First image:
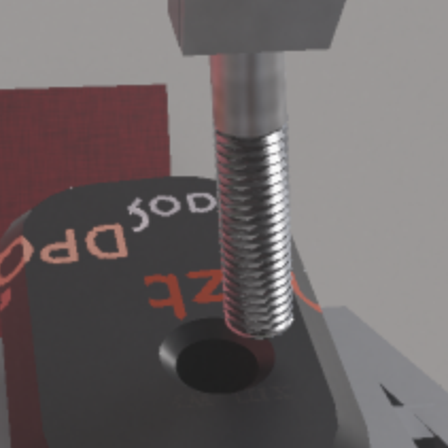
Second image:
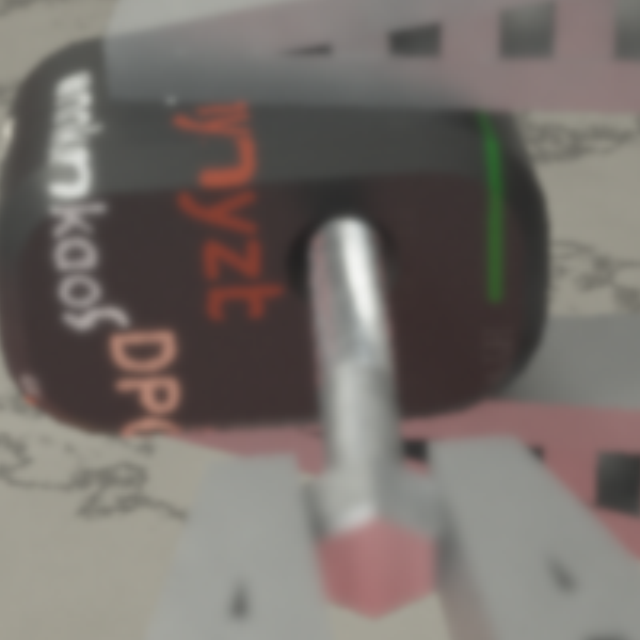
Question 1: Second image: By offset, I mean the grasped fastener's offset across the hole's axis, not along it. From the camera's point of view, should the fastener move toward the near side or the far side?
Toward the far side.

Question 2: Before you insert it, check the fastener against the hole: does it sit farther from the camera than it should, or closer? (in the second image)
Closer

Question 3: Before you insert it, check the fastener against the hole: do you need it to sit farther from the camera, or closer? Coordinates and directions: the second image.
Farther

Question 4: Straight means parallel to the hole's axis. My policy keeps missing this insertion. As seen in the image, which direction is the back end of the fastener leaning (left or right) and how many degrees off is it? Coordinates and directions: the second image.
Left, 3 degrees

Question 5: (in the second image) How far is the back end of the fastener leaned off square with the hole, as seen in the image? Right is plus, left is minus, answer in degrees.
-3°

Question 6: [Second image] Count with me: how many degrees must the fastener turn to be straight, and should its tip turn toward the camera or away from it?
3 degrees, away from the camera.

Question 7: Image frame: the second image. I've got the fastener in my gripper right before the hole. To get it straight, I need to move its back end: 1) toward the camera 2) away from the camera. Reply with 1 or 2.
1

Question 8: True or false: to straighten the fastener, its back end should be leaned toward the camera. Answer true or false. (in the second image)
true
